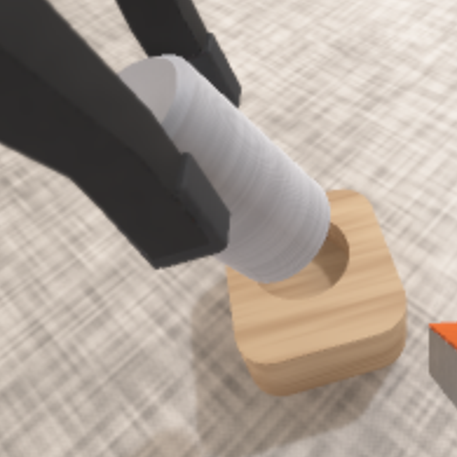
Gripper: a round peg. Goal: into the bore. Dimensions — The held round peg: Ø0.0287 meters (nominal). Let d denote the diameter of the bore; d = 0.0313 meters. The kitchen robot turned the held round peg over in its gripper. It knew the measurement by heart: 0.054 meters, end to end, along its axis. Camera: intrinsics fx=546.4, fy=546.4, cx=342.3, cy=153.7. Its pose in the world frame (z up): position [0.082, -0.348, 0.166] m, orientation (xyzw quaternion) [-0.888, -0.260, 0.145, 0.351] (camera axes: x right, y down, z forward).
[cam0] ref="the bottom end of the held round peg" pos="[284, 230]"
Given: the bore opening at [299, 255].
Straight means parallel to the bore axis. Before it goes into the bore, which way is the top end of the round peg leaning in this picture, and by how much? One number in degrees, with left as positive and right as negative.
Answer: 25°
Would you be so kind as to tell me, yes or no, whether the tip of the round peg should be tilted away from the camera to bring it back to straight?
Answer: No
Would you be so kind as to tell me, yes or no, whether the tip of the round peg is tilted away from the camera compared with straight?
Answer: Yes
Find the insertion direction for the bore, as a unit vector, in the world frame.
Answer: [0.00, 0.00, -1.00]
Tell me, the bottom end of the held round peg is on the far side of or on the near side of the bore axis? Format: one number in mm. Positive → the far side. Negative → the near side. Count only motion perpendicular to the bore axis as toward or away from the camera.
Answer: -14.4
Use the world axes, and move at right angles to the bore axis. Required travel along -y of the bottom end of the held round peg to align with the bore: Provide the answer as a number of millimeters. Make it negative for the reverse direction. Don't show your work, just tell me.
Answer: -11.4
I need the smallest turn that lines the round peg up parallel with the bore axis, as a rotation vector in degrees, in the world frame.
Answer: [-21, 14, 0]
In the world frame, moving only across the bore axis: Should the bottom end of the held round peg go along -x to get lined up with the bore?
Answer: yes
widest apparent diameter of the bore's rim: 100 px
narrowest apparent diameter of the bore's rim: 82 px
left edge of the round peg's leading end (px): [244, 252]
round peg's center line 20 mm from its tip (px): [236, 195]
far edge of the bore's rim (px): [290, 217]
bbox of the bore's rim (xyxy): [250, 215, 349, 299]
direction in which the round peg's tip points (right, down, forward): [0.46, 0.50, 0.74]
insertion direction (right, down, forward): [0.07, 0.70, 0.71]
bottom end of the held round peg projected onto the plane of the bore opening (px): [300, 296]
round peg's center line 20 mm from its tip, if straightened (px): [270, 177]
